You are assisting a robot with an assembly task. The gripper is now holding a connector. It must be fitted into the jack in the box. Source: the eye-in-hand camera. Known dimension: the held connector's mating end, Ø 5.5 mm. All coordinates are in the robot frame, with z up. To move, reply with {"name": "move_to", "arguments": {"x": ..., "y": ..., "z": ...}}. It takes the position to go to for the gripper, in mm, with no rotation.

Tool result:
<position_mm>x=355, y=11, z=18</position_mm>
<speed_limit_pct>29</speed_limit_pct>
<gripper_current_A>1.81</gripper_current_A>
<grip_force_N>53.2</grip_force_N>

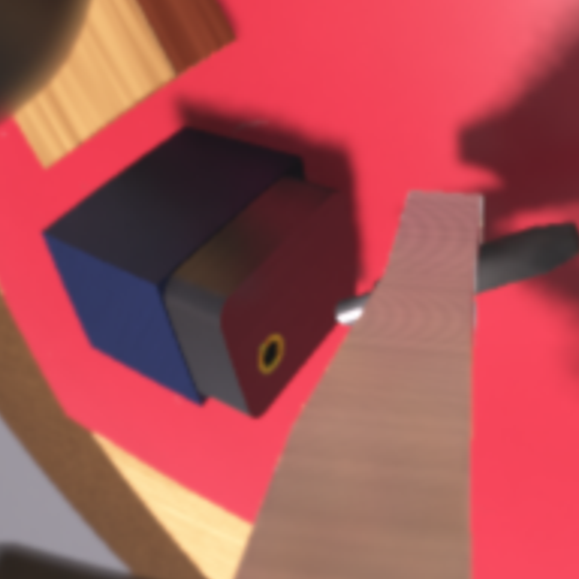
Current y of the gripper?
11 mm
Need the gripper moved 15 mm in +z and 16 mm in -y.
{"name": "move_to", "arguments": {"x": 355, "y": -5, "z": 33}}
